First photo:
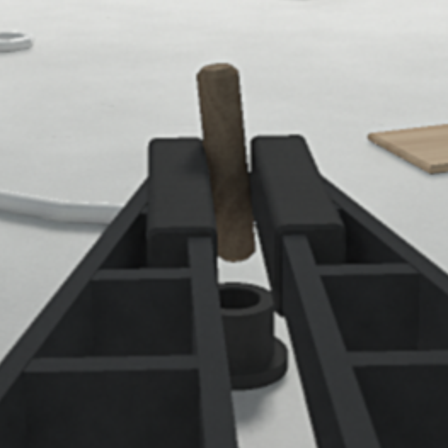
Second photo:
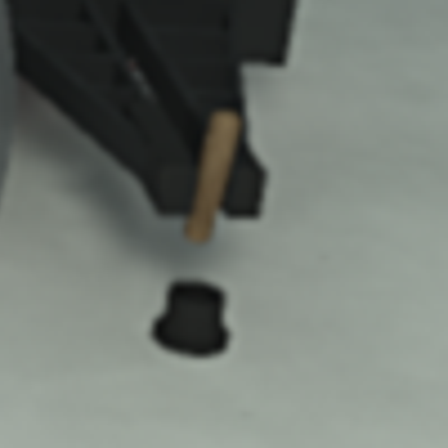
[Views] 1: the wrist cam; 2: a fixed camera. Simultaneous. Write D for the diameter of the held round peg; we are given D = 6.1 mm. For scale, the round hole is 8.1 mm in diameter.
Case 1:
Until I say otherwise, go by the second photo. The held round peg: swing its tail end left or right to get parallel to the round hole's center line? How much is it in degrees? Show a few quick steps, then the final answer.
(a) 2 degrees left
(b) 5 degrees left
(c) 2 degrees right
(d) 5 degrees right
Tip at (195, 239)
20 mm back along its center line: (218, 152)
If it were straight, that would be at (210, 152)
The difference has a component of 7.9 px right
At about 4.85 px/mm, that's 7.9 / 4.85 = 1.6 mm
Its tail end leans asin(1.6 / 20) = 5° that way, so its tip points left
Answer: b
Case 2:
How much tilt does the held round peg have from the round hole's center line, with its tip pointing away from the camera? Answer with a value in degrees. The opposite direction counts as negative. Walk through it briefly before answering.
If it were straight, the held round peg would be seen about 66° from end-on
It's seen about 68° from end-on
Its tail end leans 68 - 66 = 2° away from the camera, so its tip points toward the camera
Answer: -2
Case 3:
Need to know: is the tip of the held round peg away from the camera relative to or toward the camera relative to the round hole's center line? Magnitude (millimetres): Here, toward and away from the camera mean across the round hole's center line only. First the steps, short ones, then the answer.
The second photo: tip at (195, 239), round hole at (197, 292)
The first photo: tip at (236, 257), round hole at (233, 298)
Let g be the gap along the axis, d the offset away from the second photo's camera, and s the offset to the right in the second photo
s ≈ -2.1 mm
In the second photo it looks 11.1 mm out along the axis: 0.91 g + 0.42 d = 11.1
In the first photo it looks 5.9 mm out along the axis: 0.92 g - 0.39 d + 0.1 s = 5.9
Solving: g = 9.3 mm, d = 6.3 mm
Answer: 6.3 mm away
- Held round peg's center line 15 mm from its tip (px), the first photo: (226, 158)
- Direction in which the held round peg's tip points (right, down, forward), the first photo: [0.11, 0.97, 0.23]
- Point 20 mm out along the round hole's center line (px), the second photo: (211, 206)
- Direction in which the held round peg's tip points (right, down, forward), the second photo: [-0.18, 0.89, 0.41]
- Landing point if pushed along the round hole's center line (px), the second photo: (189, 278)
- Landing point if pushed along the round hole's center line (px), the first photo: (236, 316)
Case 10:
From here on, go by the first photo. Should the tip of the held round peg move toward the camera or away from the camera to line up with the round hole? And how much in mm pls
6.6 mm away
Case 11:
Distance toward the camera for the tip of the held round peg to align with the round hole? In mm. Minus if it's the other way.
-6.6
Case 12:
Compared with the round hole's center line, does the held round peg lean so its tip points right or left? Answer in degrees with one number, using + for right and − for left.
5
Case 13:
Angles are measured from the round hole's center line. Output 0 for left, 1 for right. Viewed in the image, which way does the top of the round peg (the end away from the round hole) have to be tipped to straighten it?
1
